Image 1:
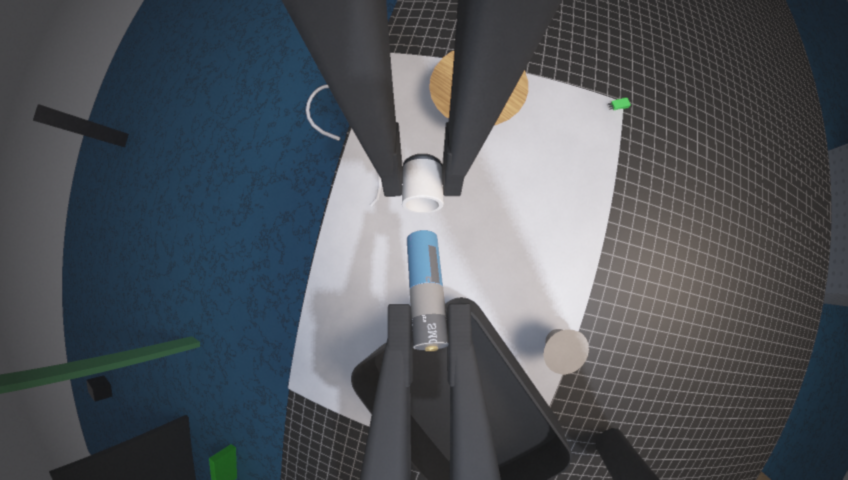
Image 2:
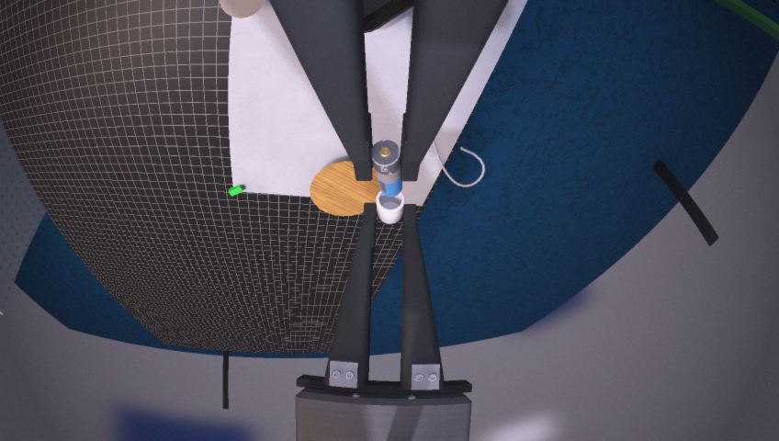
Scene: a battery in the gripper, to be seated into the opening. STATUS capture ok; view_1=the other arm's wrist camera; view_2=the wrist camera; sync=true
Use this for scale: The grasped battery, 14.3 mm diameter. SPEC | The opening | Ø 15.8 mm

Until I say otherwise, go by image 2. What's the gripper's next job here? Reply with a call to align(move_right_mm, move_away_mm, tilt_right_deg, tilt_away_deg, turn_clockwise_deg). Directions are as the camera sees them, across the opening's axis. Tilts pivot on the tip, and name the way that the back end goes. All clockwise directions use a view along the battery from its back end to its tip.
align(-0.3, -0.8, 4, 12, 0)
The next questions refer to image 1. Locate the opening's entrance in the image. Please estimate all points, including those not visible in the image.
(422, 205)
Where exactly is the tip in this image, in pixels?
(421, 237)
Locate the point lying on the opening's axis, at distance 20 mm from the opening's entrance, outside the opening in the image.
(422, 245)
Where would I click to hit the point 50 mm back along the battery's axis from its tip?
(431, 346)
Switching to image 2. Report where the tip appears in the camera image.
(391, 186)
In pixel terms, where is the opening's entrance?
(390, 199)
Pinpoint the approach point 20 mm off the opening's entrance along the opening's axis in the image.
(390, 184)
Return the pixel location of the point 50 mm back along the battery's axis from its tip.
(385, 152)
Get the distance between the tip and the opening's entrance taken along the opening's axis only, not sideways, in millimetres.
15.8 mm
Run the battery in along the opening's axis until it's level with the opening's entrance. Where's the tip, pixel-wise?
(390, 198)
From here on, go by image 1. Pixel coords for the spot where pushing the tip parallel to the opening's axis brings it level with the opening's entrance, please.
(421, 206)
